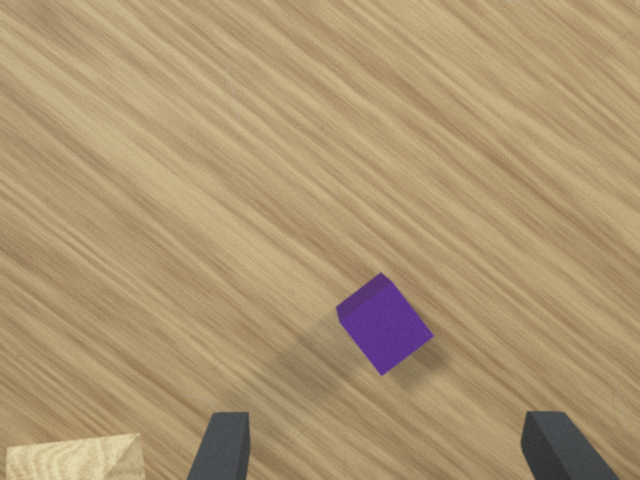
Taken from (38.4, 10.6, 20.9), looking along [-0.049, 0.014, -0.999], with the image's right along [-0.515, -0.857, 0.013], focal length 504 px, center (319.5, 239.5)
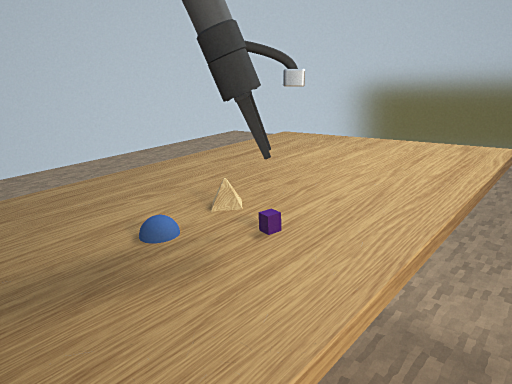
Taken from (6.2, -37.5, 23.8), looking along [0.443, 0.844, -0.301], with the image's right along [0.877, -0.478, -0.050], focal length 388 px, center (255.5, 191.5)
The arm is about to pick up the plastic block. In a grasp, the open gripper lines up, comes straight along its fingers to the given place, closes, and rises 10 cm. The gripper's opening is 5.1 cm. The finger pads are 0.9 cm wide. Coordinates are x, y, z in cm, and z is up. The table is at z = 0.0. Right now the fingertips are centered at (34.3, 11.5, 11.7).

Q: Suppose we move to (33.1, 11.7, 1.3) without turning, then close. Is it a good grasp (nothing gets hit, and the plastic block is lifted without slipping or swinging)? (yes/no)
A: no

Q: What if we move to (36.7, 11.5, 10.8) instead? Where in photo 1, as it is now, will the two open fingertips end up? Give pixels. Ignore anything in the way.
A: (193, 308) and (445, 308)

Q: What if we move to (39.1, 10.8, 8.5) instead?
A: (188, 191) and (397, 192)
